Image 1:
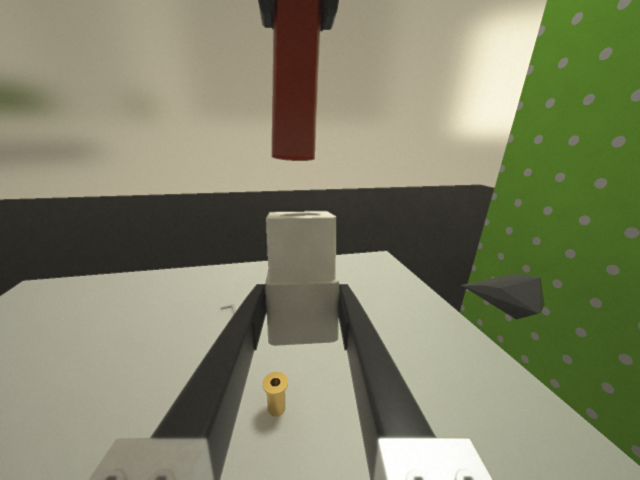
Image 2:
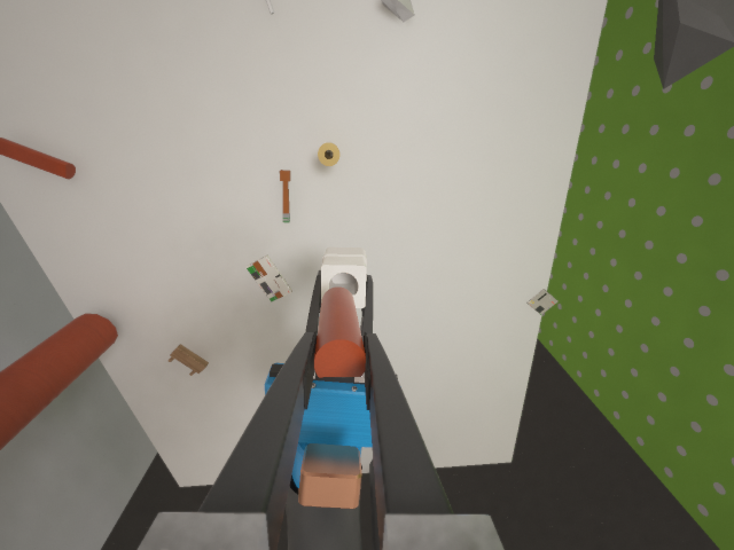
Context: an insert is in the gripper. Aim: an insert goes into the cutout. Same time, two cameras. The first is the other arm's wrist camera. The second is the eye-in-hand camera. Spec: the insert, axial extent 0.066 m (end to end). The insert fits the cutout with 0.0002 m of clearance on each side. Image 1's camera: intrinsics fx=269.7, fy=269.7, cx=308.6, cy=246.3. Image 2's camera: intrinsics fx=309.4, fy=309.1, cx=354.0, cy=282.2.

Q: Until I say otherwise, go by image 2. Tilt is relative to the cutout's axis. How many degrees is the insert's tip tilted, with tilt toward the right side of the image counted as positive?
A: -2.9°
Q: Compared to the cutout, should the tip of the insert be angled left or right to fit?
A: Right.
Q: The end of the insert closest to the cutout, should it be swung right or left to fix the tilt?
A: It should be swung right.
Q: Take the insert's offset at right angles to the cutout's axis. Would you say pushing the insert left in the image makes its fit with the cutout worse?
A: Yes
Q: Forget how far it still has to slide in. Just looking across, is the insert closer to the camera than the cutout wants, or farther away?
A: farther away
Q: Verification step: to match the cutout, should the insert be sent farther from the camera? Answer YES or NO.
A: NO
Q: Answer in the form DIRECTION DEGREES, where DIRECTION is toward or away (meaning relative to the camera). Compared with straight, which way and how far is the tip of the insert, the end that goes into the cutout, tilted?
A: away 2.3
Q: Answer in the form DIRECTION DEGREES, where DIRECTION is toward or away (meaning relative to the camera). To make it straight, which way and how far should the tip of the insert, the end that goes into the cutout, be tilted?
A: toward 2.3
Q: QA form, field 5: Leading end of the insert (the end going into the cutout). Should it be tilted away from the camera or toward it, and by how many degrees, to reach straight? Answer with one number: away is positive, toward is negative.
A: -2.3°
